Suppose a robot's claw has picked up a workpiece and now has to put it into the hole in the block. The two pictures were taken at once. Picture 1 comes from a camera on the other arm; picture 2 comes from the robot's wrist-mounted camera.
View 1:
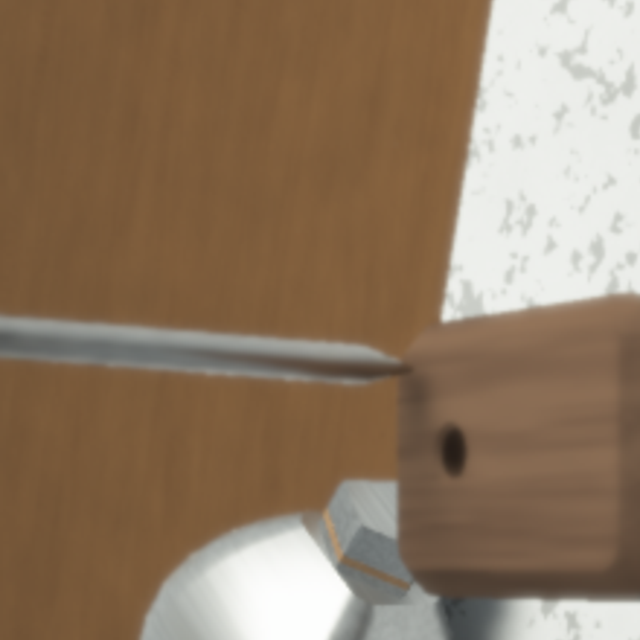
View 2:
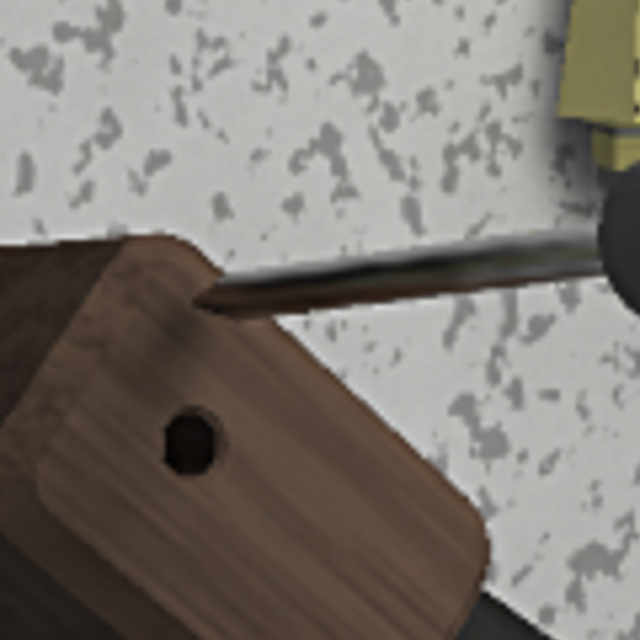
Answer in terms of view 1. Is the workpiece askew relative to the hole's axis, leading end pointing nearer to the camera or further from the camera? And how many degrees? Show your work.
If it were straight, the workpiece would be seen about 60° from end-on
It's seen about 62° from end-on
Its rear end leans 62 - 60 = 2° further from the camera, so its leading end points nearer to the camera
So: 2° nearer
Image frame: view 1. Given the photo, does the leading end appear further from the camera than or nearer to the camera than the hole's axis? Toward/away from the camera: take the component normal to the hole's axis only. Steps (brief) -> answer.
View 1: leading end at [412, 369], hole at [449, 453]
View 2: leading end at [194, 301], hole at [194, 445]
Let g be the gap along the axis, d the offset away from view 1's camera, and s the offset downward in view 1
s ≈ -4.5 mm
In view 1 it looks 2.2 mm out along the axis: 0.85 g + 0.52 d + 0.01 s = 2.2
In view 2 it looks 0.1 mm out along the axis: 0.56 g - 0.62 d - 0.55 s = 0.1
Solving: g = 0.2 mm, d = 4.0 mm
So: further
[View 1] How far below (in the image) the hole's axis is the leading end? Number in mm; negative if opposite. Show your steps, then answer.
Leading end at [412, 369], hole at [449, 453]
Gap along the axis ≈ 0.2 mm
Pushed straight in, it lands at [414, 369]
Its miss has a component of 82.3 px toward the top of the picture
Scale that way ≈ 18.19 px/mm
Offset = 82.3 / 18.19 = 4.5 mm
So: -4.5
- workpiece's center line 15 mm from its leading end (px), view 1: [156, 348]
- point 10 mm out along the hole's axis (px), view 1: [283, 448]
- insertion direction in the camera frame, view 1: [0.80, 0.00, 0.60]
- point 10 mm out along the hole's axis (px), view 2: [335, 443]
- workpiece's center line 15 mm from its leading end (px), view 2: [406, 274]
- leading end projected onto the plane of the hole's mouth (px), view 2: [192, 302]
